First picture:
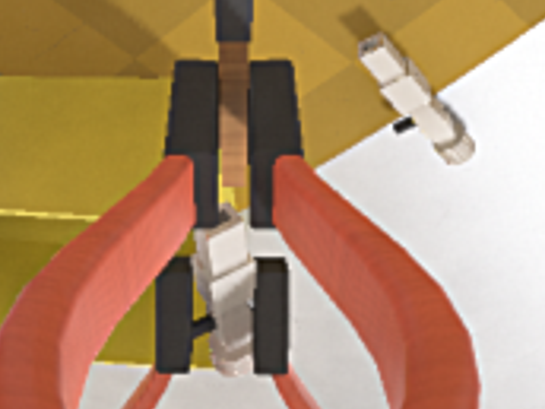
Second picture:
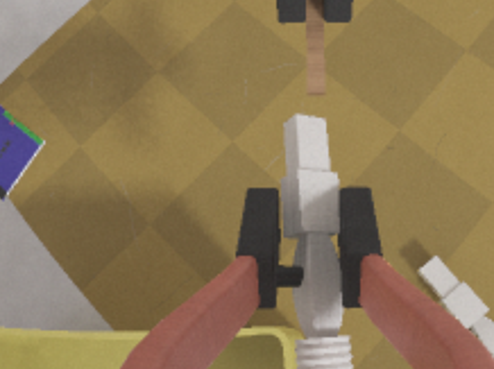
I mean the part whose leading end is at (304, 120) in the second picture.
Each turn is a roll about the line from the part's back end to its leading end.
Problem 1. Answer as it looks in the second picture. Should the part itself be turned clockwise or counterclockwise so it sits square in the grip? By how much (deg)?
counterclockwise, 30°
